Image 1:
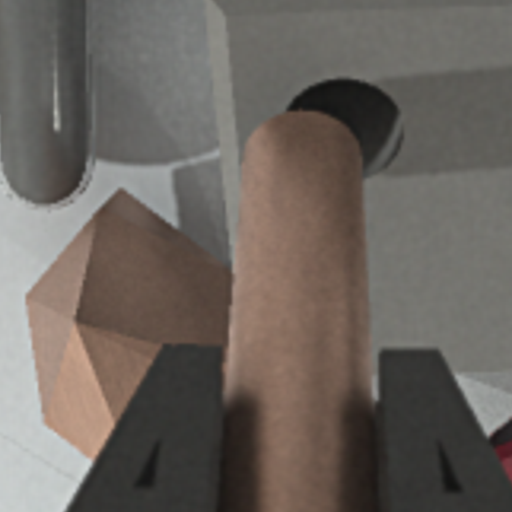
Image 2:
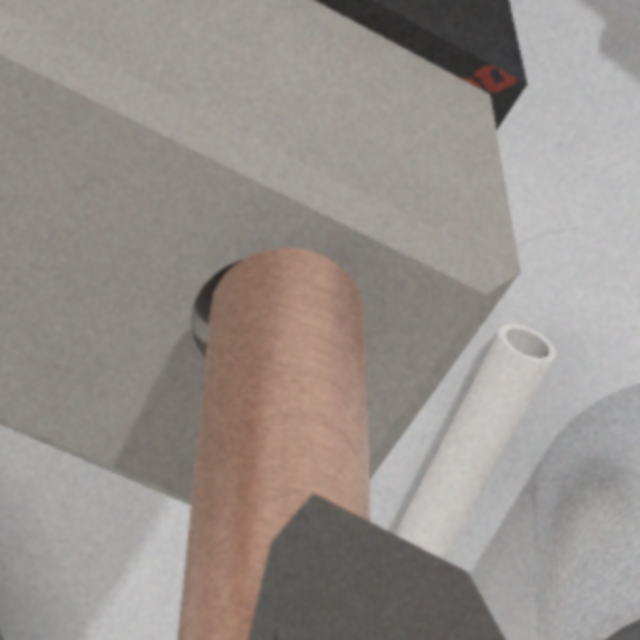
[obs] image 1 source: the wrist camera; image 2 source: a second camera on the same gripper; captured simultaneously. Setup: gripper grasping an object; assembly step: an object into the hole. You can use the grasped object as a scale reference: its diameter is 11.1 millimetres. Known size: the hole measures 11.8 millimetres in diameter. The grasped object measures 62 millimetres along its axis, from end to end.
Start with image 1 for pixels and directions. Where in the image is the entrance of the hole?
(342, 131)
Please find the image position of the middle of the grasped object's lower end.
(302, 161)
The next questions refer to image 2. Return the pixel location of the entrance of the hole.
(269, 324)
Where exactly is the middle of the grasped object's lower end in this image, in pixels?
(287, 315)
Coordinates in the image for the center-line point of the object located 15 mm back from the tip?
(283, 438)
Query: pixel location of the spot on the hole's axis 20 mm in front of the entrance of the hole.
(261, 486)
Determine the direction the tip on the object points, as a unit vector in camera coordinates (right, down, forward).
[0.01, -0.62, 0.78]
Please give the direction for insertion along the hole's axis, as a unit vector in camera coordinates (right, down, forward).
[0.00, -0.62, 0.78]
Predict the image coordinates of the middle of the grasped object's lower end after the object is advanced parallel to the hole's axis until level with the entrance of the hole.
(288, 283)
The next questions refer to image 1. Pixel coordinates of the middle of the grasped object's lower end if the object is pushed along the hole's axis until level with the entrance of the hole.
(302, 136)
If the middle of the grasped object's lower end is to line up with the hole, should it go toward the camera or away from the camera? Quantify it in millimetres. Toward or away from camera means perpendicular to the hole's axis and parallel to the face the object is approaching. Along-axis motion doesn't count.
0.5 mm toward
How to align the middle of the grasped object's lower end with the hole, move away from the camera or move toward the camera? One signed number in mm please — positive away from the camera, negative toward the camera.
-0.5
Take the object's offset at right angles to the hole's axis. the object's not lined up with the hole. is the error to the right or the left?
to the left
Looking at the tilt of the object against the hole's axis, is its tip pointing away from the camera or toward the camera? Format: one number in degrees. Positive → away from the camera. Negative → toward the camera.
0
